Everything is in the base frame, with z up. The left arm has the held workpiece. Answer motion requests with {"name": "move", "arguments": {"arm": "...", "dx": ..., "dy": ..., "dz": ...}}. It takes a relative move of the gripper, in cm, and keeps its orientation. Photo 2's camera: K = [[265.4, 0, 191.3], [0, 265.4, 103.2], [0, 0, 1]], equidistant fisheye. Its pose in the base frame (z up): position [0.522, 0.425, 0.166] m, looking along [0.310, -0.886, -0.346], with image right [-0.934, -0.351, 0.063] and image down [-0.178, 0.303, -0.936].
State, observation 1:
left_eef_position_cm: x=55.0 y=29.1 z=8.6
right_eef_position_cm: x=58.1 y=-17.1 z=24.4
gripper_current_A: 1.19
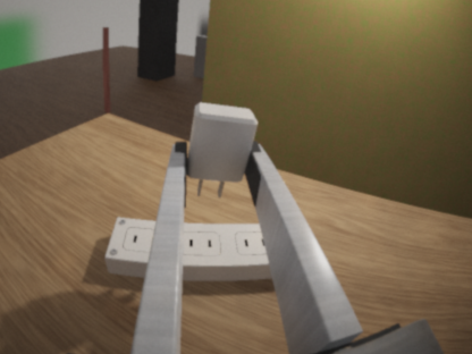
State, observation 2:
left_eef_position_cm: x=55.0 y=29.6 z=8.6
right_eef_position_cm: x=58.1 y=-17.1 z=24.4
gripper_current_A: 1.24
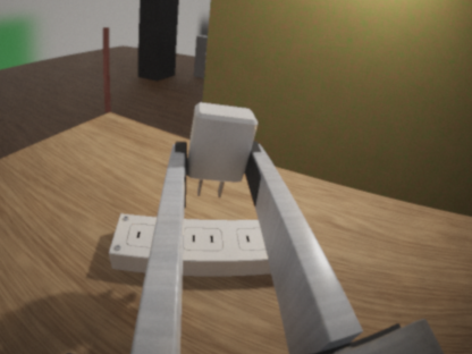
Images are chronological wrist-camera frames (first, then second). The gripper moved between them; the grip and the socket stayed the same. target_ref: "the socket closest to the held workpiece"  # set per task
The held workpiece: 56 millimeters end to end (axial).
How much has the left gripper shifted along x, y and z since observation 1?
x=0.0 y=0.5 z=0.0
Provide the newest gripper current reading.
1.24 A
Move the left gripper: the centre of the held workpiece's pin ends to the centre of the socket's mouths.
{"name": "move", "arguments": {"arm": "left", "dx": 0.0, "dy": 0.1, "dz": -4.2}}
